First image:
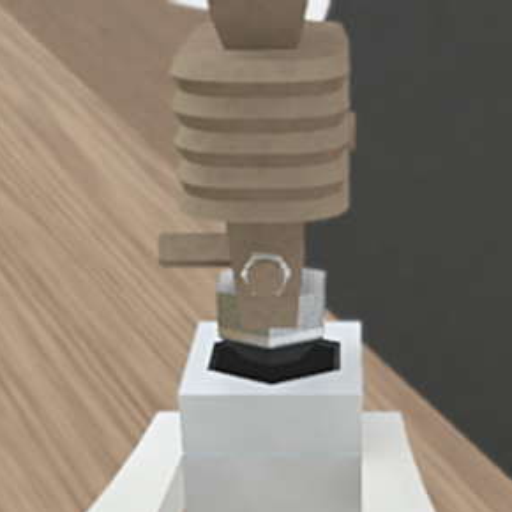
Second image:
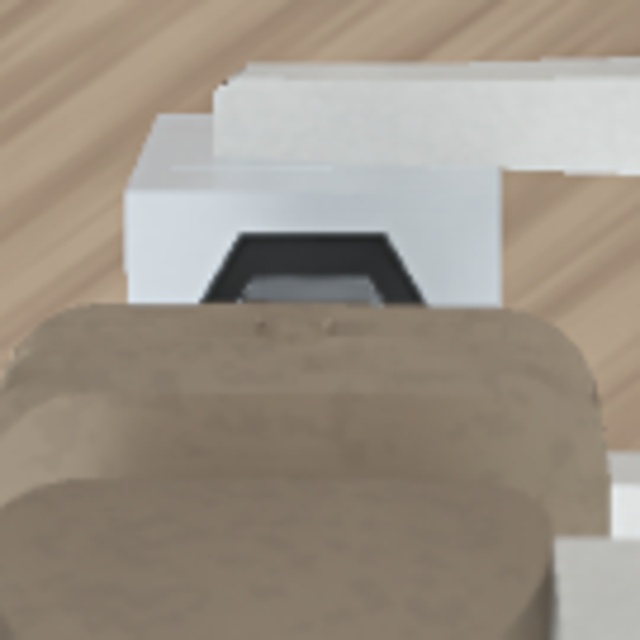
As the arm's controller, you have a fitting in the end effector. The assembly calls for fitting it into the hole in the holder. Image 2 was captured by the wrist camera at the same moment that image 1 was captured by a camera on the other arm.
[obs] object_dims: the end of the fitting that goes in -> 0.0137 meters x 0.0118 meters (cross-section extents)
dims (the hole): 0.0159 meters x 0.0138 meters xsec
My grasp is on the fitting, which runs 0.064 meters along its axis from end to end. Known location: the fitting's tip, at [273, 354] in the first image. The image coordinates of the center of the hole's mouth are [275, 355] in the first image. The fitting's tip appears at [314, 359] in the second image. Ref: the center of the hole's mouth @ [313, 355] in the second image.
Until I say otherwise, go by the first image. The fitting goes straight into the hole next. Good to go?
Yes. It's lined up and straight, so push it straight in.
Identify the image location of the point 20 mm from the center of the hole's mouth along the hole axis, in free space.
[271, 184]
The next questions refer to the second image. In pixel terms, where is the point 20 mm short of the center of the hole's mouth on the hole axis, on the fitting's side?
[298, 452]
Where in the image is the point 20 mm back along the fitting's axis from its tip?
[300, 457]
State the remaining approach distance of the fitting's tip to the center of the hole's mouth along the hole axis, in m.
0.0002 m
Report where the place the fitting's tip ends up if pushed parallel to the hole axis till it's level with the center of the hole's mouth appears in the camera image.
[314, 358]
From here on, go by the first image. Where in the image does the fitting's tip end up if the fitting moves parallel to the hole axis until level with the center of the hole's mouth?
[273, 355]
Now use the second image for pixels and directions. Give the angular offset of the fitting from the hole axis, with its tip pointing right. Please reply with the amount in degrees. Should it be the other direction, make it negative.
0
